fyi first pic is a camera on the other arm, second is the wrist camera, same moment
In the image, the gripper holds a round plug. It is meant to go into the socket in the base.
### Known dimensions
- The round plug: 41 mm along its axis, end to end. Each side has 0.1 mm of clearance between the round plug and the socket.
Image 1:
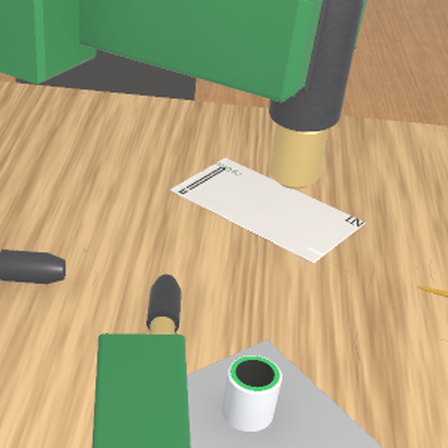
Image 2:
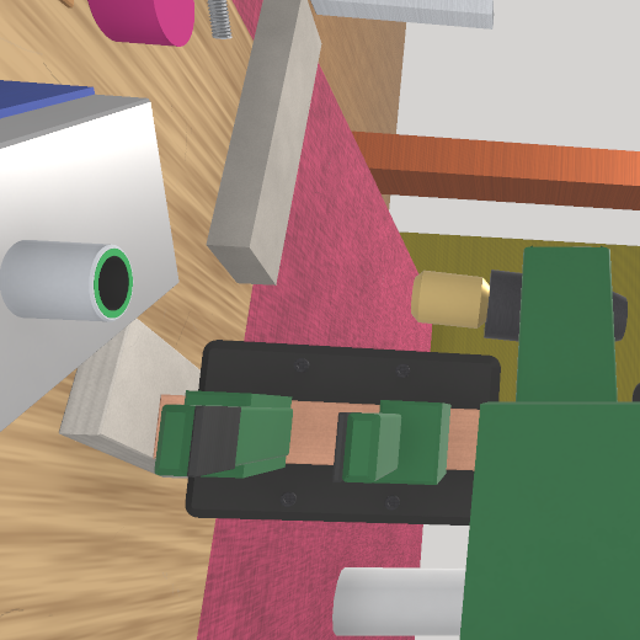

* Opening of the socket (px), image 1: (255, 373)
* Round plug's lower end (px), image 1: (293, 178)
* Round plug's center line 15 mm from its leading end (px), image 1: (305, 107)
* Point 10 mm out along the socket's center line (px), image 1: (260, 344)
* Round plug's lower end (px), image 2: (413, 295)
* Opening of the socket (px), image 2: (114, 283)
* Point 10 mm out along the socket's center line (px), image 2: (171, 286)
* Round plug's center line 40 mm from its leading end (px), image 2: (619, 318)
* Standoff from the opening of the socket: 54.0 mm
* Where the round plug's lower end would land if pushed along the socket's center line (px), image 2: (111, 280)
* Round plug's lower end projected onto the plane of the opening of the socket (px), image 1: (256, 371)
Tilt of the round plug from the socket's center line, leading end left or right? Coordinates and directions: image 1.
Right
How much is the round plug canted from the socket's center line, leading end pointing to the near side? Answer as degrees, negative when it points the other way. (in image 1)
-5
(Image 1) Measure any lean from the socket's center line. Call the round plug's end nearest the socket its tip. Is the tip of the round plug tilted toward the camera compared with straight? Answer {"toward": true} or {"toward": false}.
{"toward": false}
